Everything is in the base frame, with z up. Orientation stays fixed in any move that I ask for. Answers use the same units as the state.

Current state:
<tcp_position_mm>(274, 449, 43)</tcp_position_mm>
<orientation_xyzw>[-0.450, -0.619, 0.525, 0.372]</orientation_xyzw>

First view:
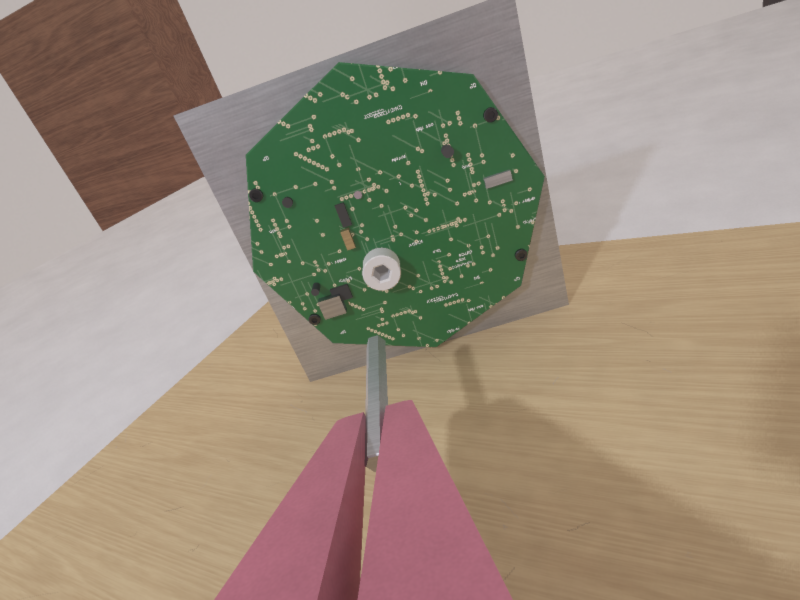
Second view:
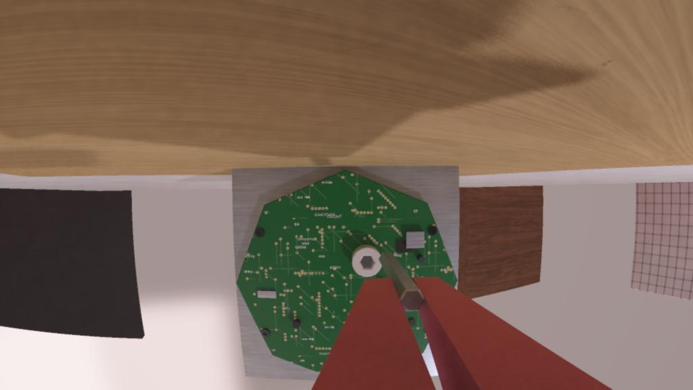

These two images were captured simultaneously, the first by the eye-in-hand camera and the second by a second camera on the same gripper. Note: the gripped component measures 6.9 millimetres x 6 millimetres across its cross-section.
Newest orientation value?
[-0.450, -0.619, 0.525, 0.372]

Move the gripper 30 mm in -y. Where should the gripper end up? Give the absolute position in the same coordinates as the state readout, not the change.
(274, 419, 43)
